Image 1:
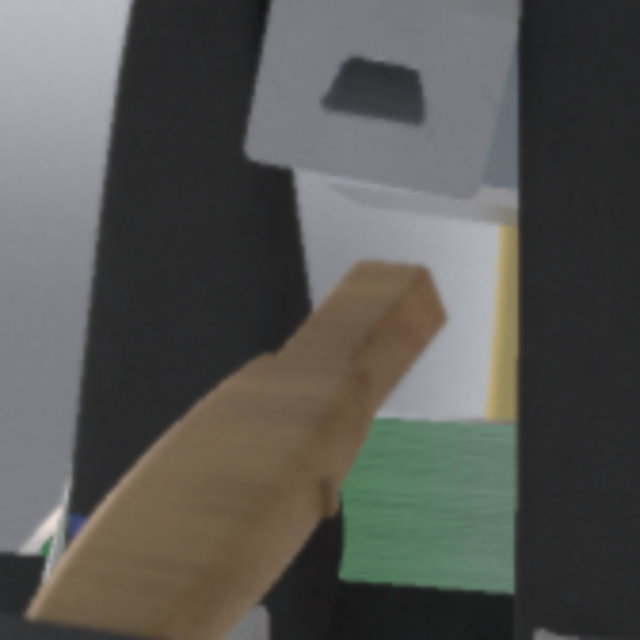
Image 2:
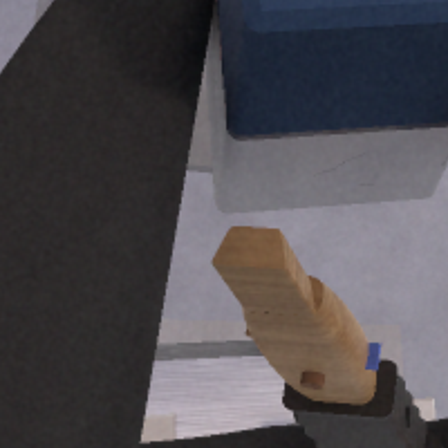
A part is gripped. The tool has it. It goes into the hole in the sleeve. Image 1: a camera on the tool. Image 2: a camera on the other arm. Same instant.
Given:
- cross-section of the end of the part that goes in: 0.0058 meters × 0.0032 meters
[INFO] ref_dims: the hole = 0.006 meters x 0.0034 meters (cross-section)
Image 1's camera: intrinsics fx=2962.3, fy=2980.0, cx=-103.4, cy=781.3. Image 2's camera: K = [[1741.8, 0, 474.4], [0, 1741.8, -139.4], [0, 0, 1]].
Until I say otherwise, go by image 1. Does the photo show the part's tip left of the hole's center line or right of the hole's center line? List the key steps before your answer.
Leading end at (394, 289), hole at (378, 91)
Gap along the axis ≈ 22.4 mm
Pushed straight in, it lands at (422, 110)
Its miss has a component of 47.4 px right
Scale that way ≈ 17.72 px/mm
Offset = 47.4 / 17.72 = 2.7 mm
Final answer: Right
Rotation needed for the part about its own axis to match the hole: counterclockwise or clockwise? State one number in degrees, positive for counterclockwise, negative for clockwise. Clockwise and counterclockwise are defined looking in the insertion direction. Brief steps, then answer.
Across its leading end, its midline runs from (341, 284) to (448, 294)
Matched to the hole, that would run from (342, 271) to (446, 307)
So it's rolled about 14° counterclockwise
Final answer: -14
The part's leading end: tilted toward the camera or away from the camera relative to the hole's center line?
Toward
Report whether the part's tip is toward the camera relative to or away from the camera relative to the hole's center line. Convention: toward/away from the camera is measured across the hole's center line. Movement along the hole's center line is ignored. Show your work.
Leading end at (394, 289), hole at (378, 91)
Gap along the axis ≈ 22.4 mm
Pushed straight in, it lands at (422, 110)
Its miss has a component of 12.3 px away from the camera
Scale that way ≈ 16.73 px/mm
Offset = 12.3 / 16.73 = 0.7 mm
Final answer: Away
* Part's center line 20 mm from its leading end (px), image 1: (240, 477)
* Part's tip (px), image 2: (251, 246)
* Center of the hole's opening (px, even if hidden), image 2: (319, 121)
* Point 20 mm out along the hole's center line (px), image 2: (290, 225)
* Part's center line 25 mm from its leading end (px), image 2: (314, 345)
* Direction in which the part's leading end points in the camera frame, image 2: [-0.11, -0.52, -0.85]
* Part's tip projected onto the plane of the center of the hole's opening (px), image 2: (277, 133)
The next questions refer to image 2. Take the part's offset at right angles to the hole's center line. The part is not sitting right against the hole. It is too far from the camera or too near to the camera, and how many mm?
Too near to the camera, by 1.4 mm.
